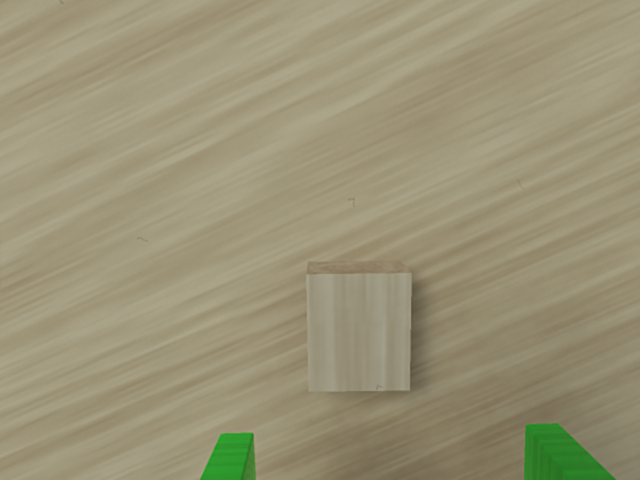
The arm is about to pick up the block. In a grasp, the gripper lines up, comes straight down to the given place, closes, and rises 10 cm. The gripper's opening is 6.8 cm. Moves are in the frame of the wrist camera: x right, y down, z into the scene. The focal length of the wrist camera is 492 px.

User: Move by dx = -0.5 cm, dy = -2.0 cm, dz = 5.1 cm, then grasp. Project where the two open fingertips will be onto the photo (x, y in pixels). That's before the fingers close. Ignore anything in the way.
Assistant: [259, 339] and [450, 333]

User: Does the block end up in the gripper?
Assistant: Yes

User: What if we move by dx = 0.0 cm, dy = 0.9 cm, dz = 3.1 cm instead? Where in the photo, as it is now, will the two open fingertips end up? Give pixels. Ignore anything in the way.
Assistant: [268, 445] and [483, 439]
